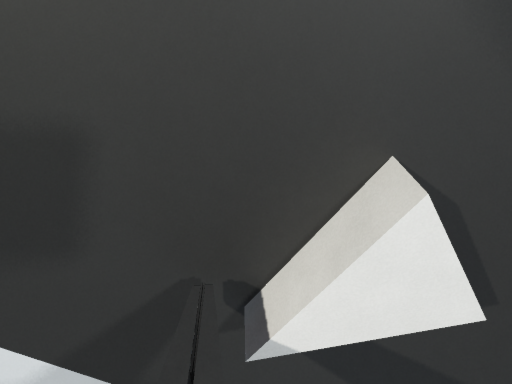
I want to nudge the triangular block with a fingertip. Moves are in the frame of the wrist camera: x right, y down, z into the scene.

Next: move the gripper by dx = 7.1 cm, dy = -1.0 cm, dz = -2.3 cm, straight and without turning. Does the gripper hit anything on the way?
Yes.
